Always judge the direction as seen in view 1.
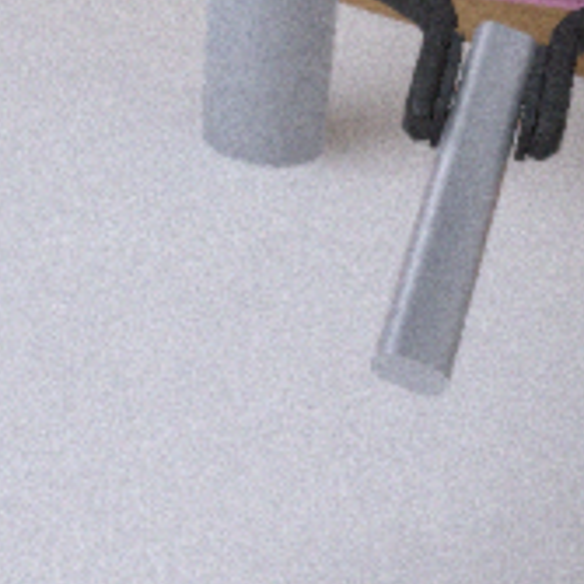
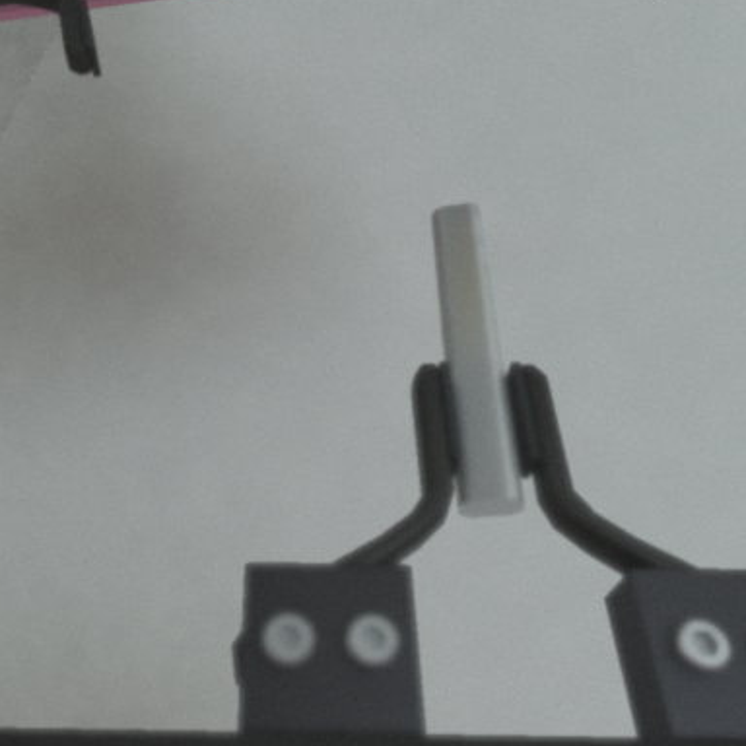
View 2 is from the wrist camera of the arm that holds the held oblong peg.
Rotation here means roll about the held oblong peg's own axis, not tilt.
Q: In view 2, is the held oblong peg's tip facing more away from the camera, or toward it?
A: Away
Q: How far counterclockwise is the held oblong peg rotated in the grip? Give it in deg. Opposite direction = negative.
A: -14
